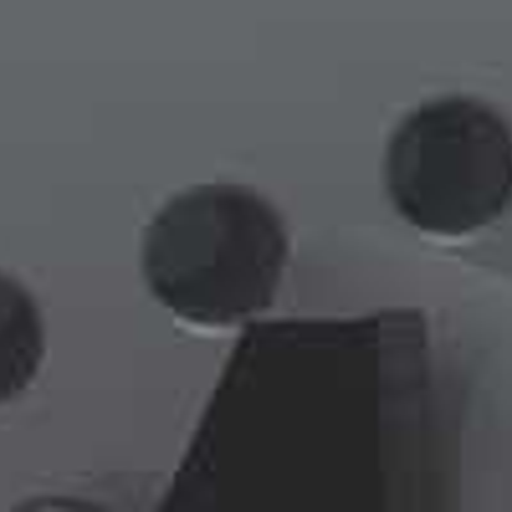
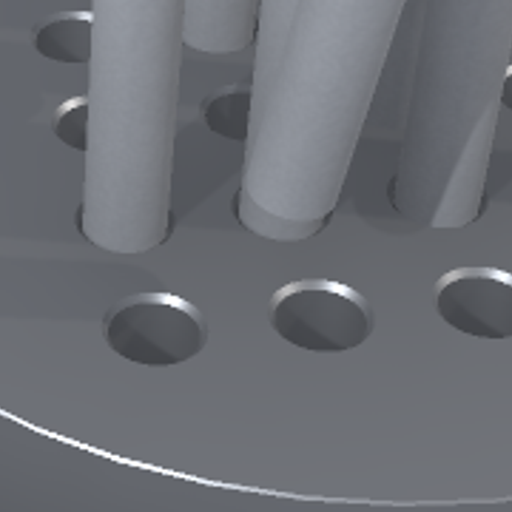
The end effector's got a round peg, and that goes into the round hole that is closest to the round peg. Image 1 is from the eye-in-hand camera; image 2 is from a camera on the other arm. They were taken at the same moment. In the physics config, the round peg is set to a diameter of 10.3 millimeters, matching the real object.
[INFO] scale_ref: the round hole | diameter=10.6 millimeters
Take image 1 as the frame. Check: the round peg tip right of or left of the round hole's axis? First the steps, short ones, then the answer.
Tip at x=352, y=298, round hole at x=221, y=260
Gap along the axis ≈ 17.6 mm
Pushed straight in, it lands at x=289, y=266
Its miss has a component of 68.5 px right
Scale that way ≈ 13.2 px/mm
Offset = 68.5 / 13.2 = 5.2 mm
Final answer: Right
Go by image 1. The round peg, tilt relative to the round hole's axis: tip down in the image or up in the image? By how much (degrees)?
Down, 2 deg
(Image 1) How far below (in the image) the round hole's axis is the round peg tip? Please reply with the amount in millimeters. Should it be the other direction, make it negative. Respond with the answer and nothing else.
0.7
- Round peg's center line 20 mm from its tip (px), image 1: x=400, y=334
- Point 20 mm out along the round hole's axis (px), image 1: x=282, y=297
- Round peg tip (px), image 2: x=291, y=188
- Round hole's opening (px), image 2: x=320, y=315
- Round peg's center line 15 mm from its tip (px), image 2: x=323, y=86
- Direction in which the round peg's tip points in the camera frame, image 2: [-0.10, 0.72, 0.69]
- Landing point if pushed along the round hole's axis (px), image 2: x=276, y=304
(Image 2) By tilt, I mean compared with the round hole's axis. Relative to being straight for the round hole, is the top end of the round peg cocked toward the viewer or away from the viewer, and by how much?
Toward the viewer, 2°
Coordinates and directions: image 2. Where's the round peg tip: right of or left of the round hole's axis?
Left
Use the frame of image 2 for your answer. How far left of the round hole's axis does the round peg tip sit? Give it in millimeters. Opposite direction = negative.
5.2
